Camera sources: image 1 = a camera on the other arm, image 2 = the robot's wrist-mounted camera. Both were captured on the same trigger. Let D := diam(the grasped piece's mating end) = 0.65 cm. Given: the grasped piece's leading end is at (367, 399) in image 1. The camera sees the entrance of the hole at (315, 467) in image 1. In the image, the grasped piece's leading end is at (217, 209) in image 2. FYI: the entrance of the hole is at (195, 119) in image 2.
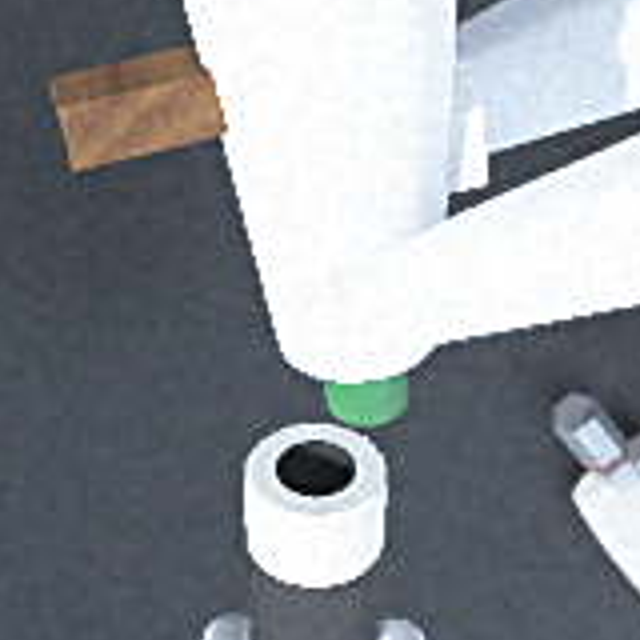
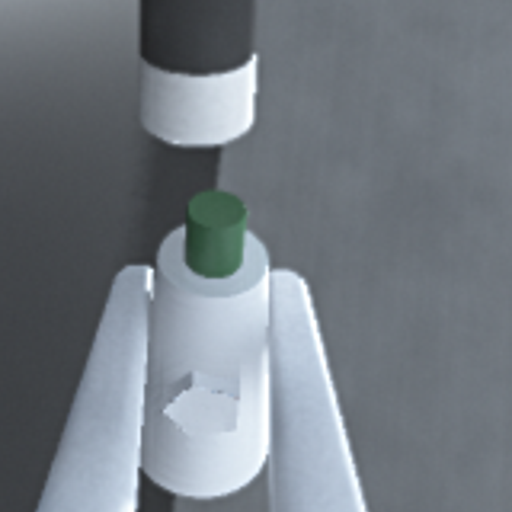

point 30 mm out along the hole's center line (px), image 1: (318, 151)
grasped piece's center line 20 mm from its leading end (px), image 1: (342, 179)
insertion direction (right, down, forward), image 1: [0.01, 0.75, 0.66]
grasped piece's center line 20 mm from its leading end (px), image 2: (207, 338)
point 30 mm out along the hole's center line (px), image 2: (190, 339)
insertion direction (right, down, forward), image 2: [0.02, -0.88, -0.47]
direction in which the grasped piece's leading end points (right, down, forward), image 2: [0.04, -0.82, -0.57]
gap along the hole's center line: 0.0089 m
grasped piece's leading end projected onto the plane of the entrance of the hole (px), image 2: (219, 136)
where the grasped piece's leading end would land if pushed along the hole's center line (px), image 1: (364, 481)
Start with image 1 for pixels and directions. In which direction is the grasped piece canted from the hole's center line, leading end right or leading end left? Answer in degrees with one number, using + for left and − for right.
-7
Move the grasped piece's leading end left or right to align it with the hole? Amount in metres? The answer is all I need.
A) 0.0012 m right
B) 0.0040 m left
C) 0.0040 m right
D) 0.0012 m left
B
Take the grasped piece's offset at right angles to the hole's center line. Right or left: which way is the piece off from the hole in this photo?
It's off to the right.
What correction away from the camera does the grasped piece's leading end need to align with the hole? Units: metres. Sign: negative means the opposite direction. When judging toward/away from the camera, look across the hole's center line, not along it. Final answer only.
0.0014
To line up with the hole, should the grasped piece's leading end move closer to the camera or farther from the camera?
farther
